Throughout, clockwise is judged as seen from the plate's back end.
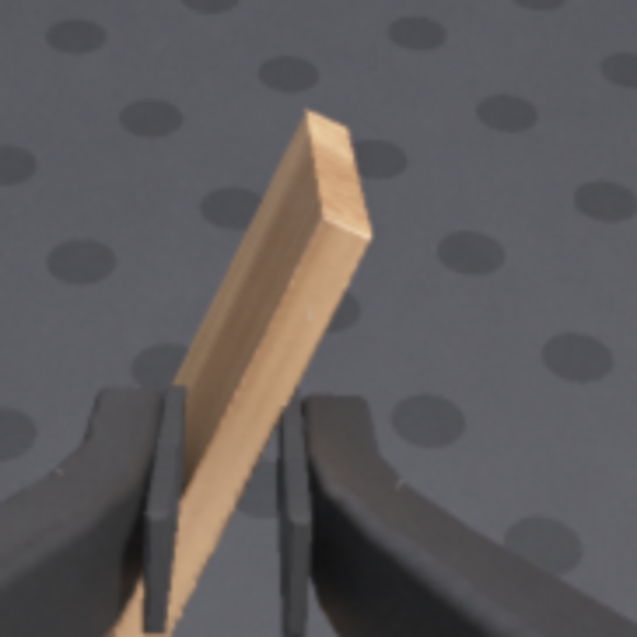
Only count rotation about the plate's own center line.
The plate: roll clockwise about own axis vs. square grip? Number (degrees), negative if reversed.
+23
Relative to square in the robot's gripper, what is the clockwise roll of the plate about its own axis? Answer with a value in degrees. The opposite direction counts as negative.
+23
